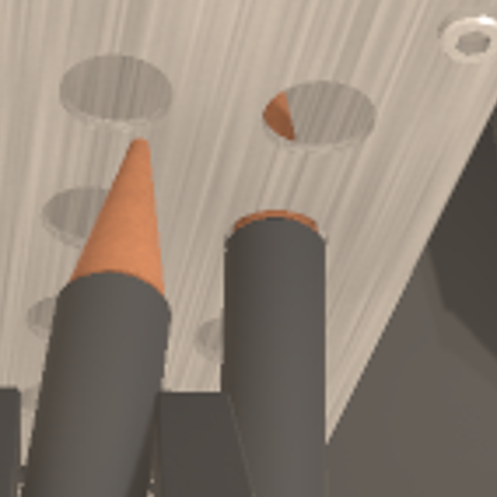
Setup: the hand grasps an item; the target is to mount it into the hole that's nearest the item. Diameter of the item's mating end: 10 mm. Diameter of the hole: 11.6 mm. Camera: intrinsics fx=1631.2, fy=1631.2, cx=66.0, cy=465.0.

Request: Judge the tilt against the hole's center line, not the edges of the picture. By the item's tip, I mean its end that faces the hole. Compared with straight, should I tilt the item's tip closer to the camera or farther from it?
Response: Closer to the camera.

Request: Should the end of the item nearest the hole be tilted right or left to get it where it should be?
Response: left

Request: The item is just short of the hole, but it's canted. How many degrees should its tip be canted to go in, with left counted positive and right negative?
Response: +4°

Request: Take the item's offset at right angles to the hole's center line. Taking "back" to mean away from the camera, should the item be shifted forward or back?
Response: forward

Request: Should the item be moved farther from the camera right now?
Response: No

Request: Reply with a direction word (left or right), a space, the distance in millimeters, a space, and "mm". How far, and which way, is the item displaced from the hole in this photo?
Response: right 2.8 mm

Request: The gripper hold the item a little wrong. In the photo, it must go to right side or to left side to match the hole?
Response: Left side
